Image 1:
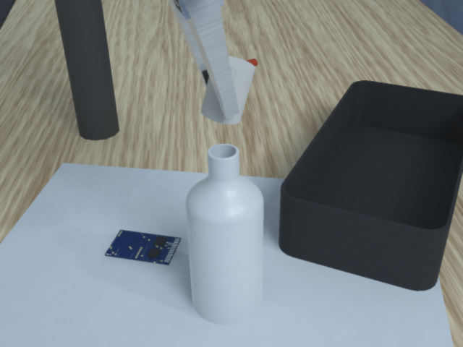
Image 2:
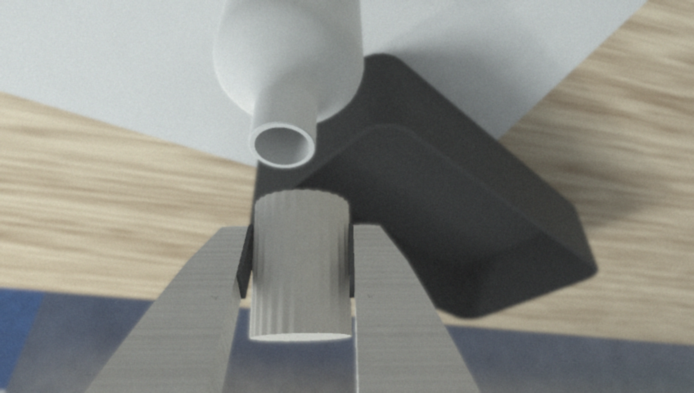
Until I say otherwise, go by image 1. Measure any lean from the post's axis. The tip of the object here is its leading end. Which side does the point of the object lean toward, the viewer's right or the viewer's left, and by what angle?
The viewer's left, 16°
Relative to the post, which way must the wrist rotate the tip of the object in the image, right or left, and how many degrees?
Right, 16 degrees
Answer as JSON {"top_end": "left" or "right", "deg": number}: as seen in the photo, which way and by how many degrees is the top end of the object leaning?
{"top_end": "right", "deg": 16}
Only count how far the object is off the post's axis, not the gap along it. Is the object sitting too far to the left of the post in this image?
Yes
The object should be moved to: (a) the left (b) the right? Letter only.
b
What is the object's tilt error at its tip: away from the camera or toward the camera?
The tip is off by 5° toward the camera.
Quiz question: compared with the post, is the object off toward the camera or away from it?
Away from it
